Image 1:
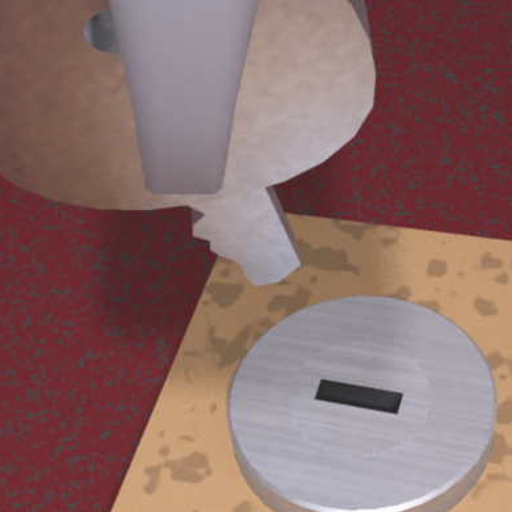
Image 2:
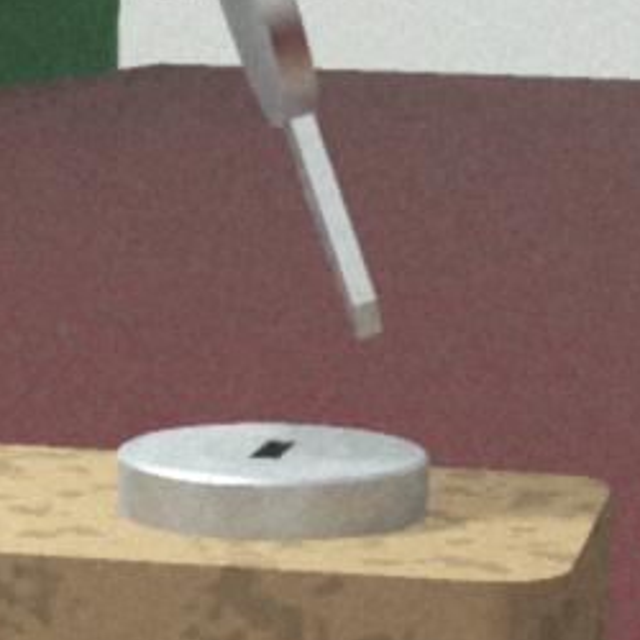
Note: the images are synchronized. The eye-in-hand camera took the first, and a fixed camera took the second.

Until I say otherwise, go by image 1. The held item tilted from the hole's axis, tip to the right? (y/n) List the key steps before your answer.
Tip at (266, 274)
10 mm back along its center line: (242, 231)
If it were straight, that would be at (254, 197)
The difference has a component of 14.9 px to the left
At about 11.49 px/mm, that's 14.9 / 11.49 = 1.3 mm
Its tail end leans asin(1.3 / 10) = 7° that way, so its tip points to the right
Final answer: yes

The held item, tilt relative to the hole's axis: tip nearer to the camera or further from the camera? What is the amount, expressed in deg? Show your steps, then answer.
Tip at (266, 274)
10 mm back along its center line: (242, 231)
If it were straight, that would be at (254, 197)
The difference has a component of 26.5 px nearer to the camera
At about 8.31 px/mm, that's 26.5 / 8.31 = 3.2 mm
Its tail end leans asin(3.2 / 10) = 19° that way, so its tip points further from the camera
Final answer: further, 19°

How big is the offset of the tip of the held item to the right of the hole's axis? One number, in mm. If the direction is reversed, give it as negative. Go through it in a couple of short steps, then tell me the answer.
Tip at (266, 274), hole at (358, 396)
Gap along the axis ≈ 8.5 mm
Pushed straight in, it lands at (275, 329)
Its miss has a component of 75.6 px to the left
Scale that way ≈ 10.08 px/mm
Offset = 75.6 / 10.08 = 7.5 mm
Final answer: -7.5

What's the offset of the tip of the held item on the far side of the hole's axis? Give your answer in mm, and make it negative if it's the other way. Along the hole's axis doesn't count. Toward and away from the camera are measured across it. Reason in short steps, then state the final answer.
Image 1: tip at (266, 274), hole at (358, 396)
Image 2: tip at (369, 334), hole at (273, 450)
Let g be the gap along the axis, d the offset away from image 1's camera, and s the offset to the right in image 1
s ≈ -7.5 mm
In image 1 it looks 12.3 mm out along the axis: 0.57 g + 0.82 d + 0.05 s = 12.3
In image 2 it looks 10.0 mm out along the axis: 0.98 g + 0.03 d - 0.18 s = 10.0
Solving: g = 8.5 mm, d = 9.5 mm
Final answer: 9.5

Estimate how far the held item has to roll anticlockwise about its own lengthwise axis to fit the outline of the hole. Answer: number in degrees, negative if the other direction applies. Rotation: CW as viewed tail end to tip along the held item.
-19
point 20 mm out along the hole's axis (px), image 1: (351, 255)
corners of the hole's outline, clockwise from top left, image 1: (321, 379), (403, 393), (397, 414), (314, 399)
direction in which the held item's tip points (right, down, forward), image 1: [0.29, 0.19, 0.94]
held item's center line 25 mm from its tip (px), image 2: (276, 60)
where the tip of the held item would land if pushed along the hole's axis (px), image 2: (368, 432)
